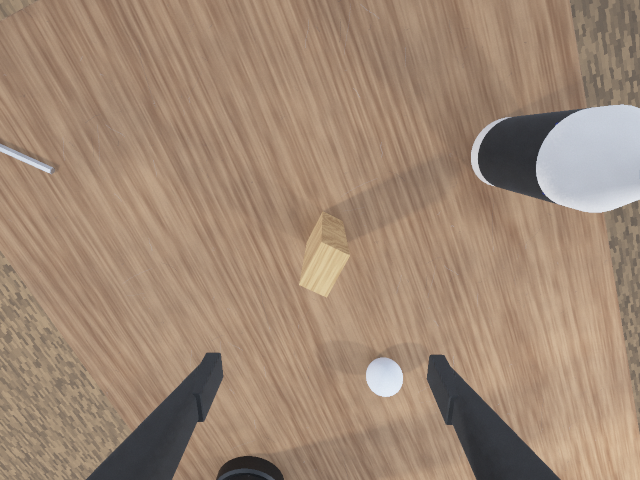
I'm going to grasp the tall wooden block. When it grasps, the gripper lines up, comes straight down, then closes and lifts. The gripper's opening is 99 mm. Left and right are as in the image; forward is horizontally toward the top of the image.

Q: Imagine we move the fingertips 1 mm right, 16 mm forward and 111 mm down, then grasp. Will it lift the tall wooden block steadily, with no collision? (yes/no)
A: yes

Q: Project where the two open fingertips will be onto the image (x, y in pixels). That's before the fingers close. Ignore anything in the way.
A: [263, 255] and [389, 256]

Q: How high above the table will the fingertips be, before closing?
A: 78 mm
